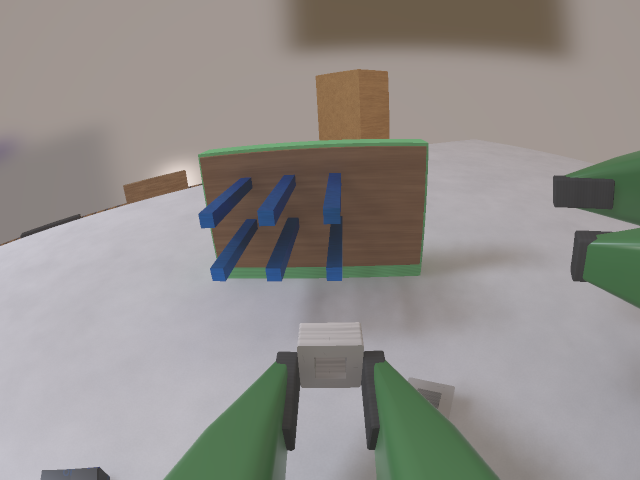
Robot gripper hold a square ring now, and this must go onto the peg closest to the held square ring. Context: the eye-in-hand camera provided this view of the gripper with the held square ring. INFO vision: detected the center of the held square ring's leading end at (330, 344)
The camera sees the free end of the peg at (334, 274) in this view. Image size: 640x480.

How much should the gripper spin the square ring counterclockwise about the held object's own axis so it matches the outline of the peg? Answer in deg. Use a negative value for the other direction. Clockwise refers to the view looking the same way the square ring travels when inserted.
1.8
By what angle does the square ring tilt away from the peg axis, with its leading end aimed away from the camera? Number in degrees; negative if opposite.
0.1
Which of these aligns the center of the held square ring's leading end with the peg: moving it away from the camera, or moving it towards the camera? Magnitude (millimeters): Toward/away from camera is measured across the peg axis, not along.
3.5 mm towards
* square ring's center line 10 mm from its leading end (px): (330, 365)
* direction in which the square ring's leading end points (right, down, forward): [0.02, -0.41, 0.91]
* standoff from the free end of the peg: 41.2 mm
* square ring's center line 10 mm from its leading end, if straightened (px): (329, 365)
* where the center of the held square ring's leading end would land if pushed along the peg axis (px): (334, 281)
